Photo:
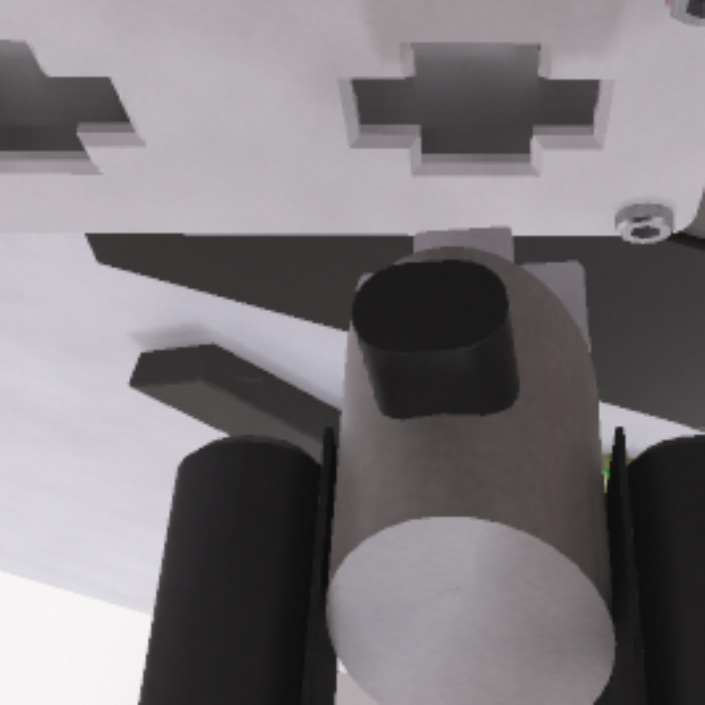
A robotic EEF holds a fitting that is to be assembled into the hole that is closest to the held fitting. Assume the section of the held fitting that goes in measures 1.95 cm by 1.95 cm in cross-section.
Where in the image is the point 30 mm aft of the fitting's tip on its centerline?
(474, 629)
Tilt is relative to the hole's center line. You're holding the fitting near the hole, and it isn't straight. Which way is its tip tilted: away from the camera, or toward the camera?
away
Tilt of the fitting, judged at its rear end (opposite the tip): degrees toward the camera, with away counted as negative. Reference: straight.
13.2°
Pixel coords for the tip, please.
(474, 293)
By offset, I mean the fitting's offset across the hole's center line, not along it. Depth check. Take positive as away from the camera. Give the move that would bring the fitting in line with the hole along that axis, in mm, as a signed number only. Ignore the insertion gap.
-4.4
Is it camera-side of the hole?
No.
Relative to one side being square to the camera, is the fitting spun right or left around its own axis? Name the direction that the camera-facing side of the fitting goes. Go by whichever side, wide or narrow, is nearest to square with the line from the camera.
Left
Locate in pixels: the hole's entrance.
(476, 115)
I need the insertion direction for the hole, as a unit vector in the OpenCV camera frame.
[0.01, -0.88, 0.48]
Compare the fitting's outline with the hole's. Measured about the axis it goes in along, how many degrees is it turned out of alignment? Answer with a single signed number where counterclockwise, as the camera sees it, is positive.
+5.7 degrees
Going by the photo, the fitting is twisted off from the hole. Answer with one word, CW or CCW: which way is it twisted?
CCW
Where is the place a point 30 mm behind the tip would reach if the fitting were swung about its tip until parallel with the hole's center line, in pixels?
(471, 654)
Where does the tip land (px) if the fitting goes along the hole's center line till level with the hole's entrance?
(475, 139)
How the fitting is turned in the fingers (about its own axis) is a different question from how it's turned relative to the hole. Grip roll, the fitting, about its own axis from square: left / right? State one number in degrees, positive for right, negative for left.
-5.7
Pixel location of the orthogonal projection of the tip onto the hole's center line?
(475, 273)
